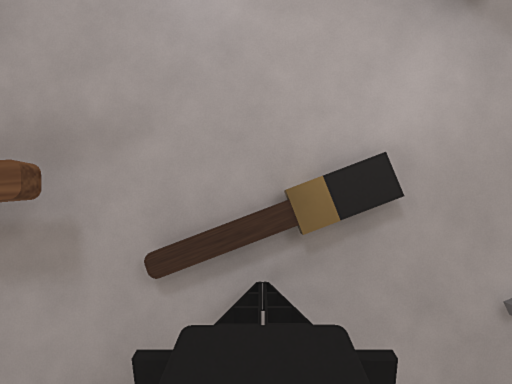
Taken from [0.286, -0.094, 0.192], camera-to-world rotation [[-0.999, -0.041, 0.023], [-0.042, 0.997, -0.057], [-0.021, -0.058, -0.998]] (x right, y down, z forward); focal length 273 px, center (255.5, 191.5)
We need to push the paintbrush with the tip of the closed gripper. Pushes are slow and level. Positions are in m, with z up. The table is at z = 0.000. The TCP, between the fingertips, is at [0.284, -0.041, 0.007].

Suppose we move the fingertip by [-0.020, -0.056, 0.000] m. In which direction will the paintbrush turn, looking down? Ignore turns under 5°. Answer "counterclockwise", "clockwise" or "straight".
straight

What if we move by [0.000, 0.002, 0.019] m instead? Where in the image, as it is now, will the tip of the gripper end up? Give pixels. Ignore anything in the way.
[262, 298]

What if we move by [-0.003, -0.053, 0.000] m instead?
[269, 206]

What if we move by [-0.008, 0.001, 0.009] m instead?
[274, 291]
